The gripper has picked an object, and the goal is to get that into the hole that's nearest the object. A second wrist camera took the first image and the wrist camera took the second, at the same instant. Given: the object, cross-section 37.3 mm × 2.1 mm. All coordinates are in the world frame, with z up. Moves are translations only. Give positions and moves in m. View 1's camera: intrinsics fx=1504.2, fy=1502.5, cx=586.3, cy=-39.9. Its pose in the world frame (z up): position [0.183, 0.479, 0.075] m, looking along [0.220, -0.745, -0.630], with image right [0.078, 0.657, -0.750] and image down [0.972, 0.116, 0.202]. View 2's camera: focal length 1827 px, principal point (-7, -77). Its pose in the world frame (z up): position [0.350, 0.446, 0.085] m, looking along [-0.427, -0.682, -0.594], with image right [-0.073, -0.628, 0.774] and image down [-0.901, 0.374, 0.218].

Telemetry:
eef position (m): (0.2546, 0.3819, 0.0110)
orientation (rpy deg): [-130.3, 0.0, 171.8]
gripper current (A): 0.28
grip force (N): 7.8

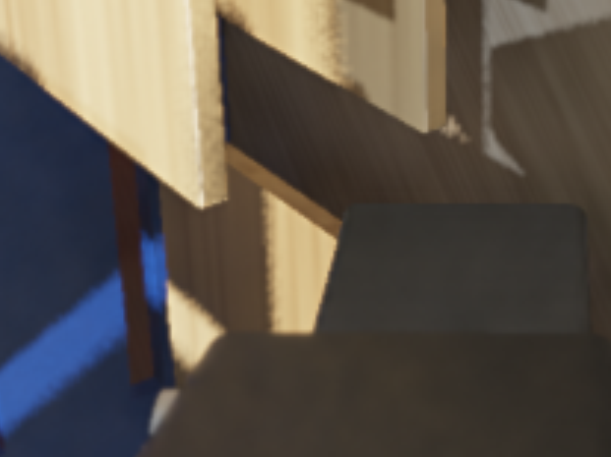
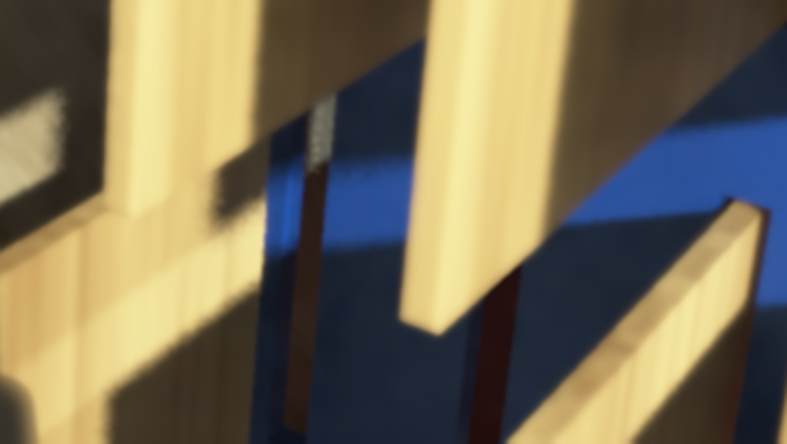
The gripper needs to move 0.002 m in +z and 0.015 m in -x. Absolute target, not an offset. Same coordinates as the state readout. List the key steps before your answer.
Now at (0.2546, 0.3819, 0.0110)
Move by (-0.0150, 0.0000, 0.0020)
x: 0.2546 - 0.0150 = 0.2396
y: 0.3819 + 0.0000 = 0.3819
z: 0.0110 + 0.0020 = 0.0130
Final answer: (0.2396, 0.3819, 0.0130)
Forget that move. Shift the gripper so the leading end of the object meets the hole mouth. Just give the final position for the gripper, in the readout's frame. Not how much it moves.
(0.2539, 0.3749, 0.0121)
